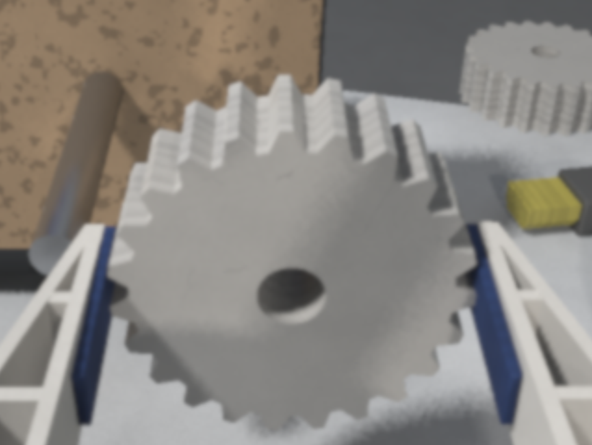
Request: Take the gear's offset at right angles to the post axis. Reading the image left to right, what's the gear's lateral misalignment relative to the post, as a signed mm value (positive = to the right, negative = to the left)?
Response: +38.0 mm
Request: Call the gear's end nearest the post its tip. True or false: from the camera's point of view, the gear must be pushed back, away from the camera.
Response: True
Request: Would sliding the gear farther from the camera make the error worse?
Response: No
